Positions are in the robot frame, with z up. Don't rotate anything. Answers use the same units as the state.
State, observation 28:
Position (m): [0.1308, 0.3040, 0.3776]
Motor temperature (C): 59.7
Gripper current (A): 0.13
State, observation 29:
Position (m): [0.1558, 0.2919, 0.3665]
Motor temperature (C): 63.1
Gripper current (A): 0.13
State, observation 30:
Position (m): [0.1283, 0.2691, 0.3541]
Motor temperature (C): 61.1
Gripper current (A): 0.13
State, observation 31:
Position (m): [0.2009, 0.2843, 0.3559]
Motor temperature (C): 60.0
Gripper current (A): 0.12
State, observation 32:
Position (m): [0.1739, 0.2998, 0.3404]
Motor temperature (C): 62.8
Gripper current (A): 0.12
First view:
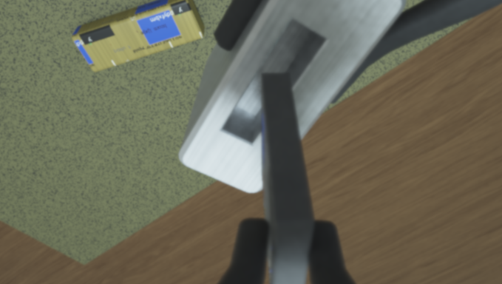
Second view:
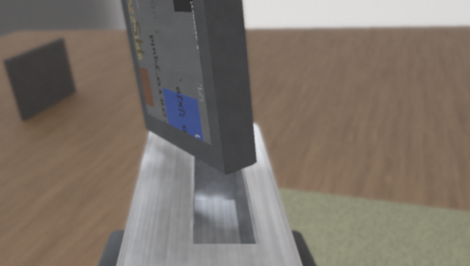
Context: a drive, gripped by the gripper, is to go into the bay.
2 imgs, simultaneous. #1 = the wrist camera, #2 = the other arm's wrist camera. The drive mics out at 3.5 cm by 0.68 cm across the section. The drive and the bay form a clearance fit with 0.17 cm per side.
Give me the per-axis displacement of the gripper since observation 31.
[-0.0270, 0.0155, -0.0155]
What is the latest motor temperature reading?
62.8 C
